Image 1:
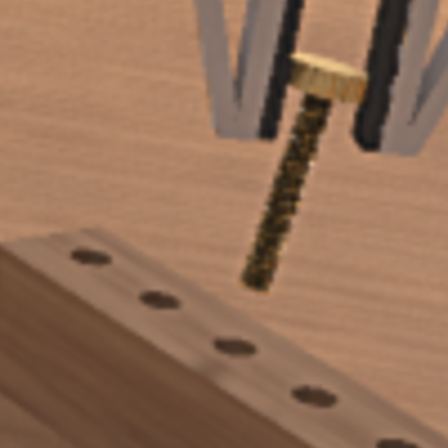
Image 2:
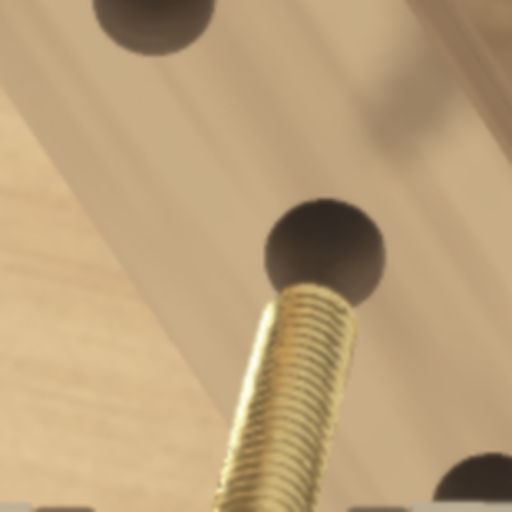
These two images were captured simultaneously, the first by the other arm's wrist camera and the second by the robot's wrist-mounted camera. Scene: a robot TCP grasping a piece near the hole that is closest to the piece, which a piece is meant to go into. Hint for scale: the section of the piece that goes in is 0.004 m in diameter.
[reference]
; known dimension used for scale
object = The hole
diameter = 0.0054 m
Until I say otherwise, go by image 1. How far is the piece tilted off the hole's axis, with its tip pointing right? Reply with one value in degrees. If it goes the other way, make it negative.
-7
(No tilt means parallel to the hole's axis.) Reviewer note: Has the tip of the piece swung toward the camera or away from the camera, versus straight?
The tip has swung 10° toward the camera.
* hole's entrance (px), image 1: (234,347)
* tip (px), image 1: (253,288)
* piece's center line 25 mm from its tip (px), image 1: (324,80)
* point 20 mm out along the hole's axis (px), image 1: (267,187)
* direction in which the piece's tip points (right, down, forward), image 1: [-0.24, 0.90, 0.35]
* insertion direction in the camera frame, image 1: [-0.09, 0.87, 0.48]
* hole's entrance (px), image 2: (325,256)
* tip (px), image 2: (311,323)
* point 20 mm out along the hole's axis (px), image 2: (339,447)
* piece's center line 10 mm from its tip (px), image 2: (278,452)
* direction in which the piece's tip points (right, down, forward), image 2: [0.15, -0.32, 0.94]
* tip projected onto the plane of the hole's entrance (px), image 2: (307,256)
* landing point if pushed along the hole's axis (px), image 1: (241,347)
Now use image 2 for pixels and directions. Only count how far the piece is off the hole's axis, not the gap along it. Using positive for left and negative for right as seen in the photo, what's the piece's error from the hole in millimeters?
+0.8 mm
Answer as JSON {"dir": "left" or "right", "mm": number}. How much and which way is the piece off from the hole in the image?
{"dir": "left", "mm": 0.8}
